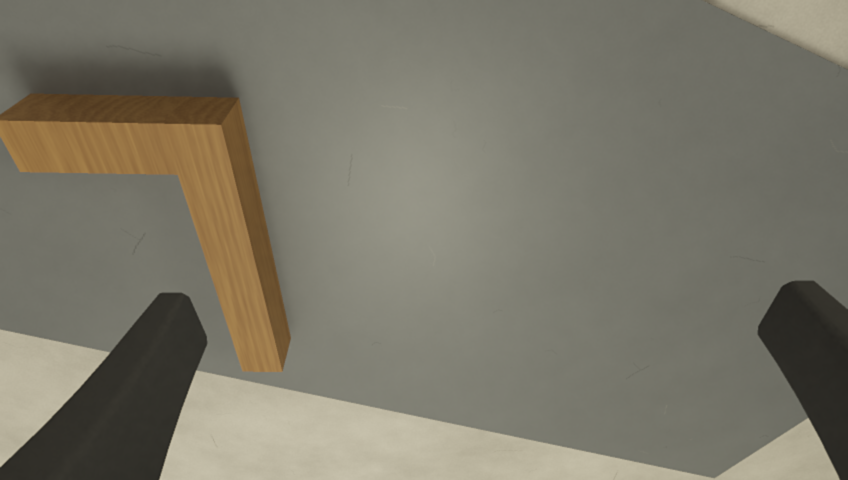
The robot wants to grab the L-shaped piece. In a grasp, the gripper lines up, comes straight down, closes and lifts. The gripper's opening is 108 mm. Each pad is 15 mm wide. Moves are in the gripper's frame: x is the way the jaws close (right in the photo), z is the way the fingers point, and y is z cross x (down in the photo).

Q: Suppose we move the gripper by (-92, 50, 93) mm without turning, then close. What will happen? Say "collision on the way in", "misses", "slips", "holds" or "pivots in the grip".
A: holds

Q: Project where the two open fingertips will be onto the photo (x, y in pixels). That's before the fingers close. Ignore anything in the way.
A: (83, 230) and (357, 225)

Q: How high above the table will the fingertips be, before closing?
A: 17 mm

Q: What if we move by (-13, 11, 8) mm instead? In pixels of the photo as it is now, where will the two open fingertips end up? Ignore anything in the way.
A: (166, 327) and (668, 318)

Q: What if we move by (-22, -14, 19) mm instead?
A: (99, 201) and (634, 190)

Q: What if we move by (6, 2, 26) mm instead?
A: (265, 239) and (731, 229)

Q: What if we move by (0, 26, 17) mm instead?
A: (253, 337) and (690, 329)

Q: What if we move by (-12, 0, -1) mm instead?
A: (134, 324) and (710, 313)

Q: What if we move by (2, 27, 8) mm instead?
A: (253, 370) and (715, 362)
